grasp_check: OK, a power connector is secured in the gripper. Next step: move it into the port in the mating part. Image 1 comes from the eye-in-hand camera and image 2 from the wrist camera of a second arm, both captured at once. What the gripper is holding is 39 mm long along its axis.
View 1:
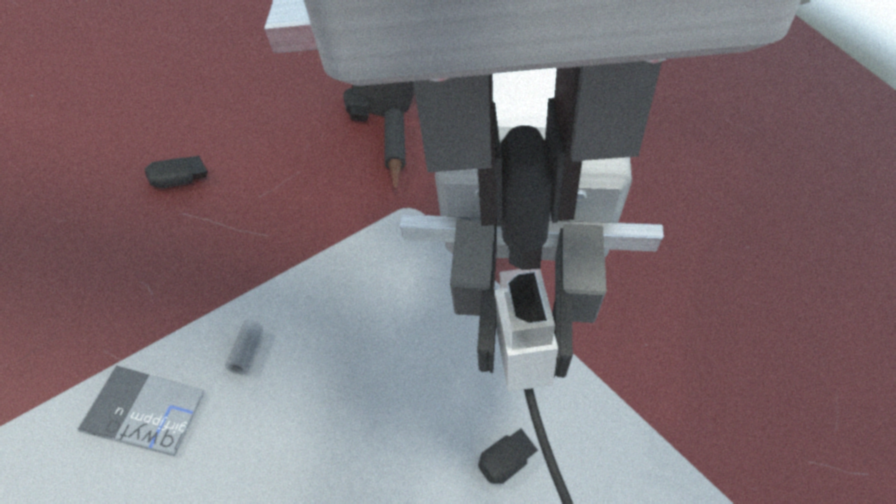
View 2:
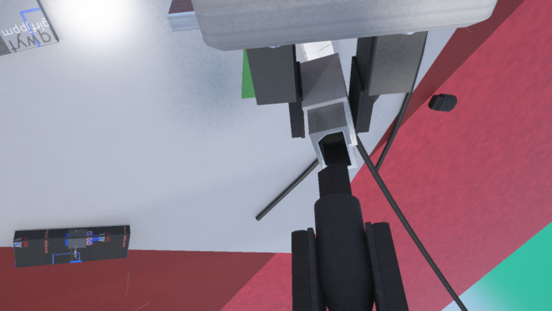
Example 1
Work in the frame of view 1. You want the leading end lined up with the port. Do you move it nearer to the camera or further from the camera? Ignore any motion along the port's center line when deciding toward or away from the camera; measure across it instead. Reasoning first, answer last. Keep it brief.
View 1: leading end at (522, 245), port at (526, 297)
View 2: leading end at (334, 182), port at (334, 151)
Let g be the gap along the axis, d the offset away from view 1's camera, and s the offset to the right in view 1
s ≈ -1.8 mm
In view 1 it looks 14.9 mm out along the axis: 0.53 g + 0.85 d + 0.01 s = 14.9
In view 2 it looks 9.4 mm out along the axis: 0.74 g - 0.67 d + 0.08 s = 9.4
Solving: g = 18.4 mm, d = 6.1 mm
Final answer: Nearer

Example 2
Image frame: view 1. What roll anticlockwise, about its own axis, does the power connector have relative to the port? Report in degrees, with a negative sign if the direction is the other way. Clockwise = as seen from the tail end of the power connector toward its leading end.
-6
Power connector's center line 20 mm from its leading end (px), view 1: (523, 199)
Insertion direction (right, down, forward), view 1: [0.10, 0.60, 0.80]
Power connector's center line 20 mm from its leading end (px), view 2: (341, 243)
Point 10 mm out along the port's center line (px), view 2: (337, 173)
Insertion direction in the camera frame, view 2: [0.03, -0.74, 0.67]
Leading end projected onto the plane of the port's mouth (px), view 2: (329, 139)
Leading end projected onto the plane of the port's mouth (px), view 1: (520, 281)
